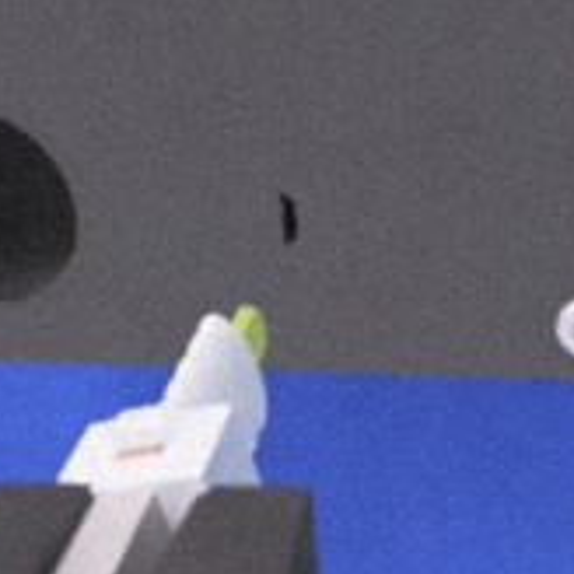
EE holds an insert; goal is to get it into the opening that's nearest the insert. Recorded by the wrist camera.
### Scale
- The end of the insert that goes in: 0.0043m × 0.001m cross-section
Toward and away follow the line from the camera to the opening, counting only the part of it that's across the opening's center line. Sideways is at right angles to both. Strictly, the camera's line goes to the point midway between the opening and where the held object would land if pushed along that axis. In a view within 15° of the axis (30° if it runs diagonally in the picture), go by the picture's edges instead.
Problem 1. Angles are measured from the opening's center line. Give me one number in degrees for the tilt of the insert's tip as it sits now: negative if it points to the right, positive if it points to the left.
+2°

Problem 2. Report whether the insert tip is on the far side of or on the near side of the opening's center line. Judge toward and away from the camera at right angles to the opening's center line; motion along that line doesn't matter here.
Far side

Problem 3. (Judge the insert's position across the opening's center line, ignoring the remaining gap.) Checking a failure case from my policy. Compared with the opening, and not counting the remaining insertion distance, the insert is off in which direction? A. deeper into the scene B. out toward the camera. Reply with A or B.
A

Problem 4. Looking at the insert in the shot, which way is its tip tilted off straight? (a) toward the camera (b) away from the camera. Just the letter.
a

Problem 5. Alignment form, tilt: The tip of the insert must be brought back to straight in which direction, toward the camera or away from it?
The tip must be brought back 4° away from the camera.

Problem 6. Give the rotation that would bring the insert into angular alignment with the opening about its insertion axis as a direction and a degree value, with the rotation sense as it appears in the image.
clockwise 12 deg

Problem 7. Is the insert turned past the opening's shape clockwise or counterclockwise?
counterclockwise
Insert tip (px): [259, 317]
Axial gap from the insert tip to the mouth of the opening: 11.6 mm
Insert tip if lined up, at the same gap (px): [263, 263]
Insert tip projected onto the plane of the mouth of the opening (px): [285, 270]
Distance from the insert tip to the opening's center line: 4.7 mm
